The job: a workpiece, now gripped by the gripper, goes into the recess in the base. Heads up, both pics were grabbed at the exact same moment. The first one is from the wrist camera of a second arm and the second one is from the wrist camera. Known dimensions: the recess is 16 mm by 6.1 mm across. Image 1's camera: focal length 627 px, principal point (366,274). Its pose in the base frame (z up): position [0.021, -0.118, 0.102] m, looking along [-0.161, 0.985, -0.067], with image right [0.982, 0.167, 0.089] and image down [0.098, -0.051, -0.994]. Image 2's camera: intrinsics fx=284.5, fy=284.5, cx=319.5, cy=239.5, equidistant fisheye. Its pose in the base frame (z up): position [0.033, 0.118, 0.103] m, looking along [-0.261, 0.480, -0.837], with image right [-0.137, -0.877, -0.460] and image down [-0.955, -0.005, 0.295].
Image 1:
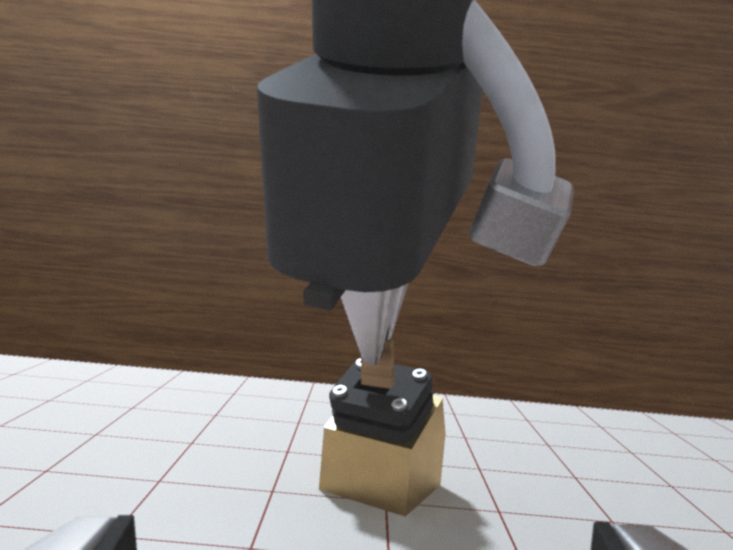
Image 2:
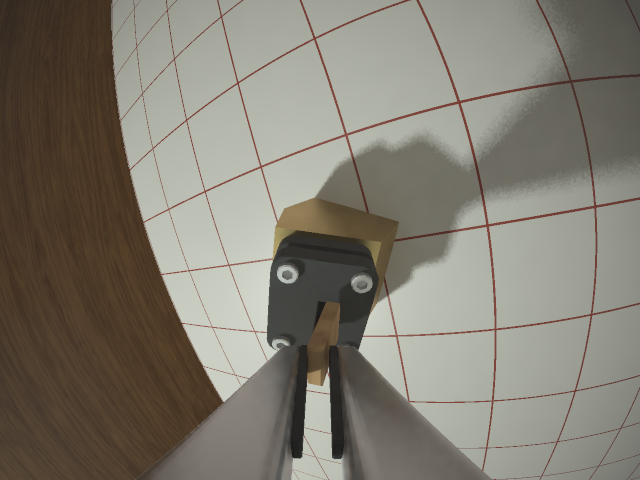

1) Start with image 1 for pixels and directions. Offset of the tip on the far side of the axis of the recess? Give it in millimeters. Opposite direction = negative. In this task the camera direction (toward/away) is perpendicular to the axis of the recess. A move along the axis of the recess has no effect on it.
-3.8
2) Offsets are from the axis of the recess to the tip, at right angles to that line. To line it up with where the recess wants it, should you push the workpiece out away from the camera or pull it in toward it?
Push out
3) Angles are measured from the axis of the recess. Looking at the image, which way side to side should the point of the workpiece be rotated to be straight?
Right
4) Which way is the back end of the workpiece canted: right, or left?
It's canted right.
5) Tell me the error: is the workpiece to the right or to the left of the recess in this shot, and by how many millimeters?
To the right, 2.6 millimeters
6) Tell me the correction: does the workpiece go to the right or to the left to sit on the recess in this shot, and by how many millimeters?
To the left, 2.6 millimeters
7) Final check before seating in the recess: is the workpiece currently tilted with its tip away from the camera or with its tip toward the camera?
It is tilted with its tip 11° toward the camera.
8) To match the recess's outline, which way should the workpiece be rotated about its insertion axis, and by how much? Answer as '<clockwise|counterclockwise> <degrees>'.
clockwise 7
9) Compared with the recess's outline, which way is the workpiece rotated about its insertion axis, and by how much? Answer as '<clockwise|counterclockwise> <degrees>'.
counterclockwise 7
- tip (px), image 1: (377,385)
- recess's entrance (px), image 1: (372,386)
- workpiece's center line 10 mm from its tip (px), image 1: (377,364)
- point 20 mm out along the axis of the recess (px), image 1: (366,350)
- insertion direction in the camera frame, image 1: [0.12, 0.88, 0.45]
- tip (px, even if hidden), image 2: (332,319)
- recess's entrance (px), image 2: (325,322)
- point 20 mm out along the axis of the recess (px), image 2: (324,367)
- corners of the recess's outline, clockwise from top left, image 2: (319,302), (338,304), (330,340), (313,338)
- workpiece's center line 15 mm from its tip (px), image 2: (321,351)
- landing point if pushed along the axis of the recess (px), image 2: (332,313)
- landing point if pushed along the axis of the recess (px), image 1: (378,391)
